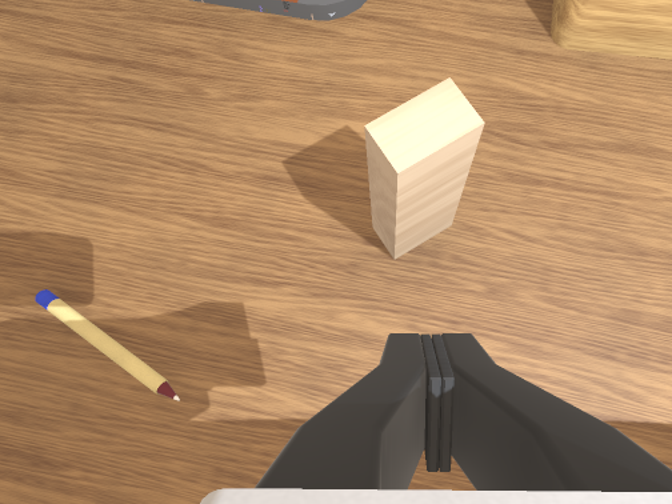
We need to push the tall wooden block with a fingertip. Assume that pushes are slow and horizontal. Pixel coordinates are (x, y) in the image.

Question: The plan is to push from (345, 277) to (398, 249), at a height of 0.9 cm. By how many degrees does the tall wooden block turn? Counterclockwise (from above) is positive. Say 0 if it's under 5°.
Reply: 17

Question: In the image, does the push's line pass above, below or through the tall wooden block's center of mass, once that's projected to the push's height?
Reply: Below it

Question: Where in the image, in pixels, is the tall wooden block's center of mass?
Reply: (416, 185)

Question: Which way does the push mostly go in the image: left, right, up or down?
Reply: right
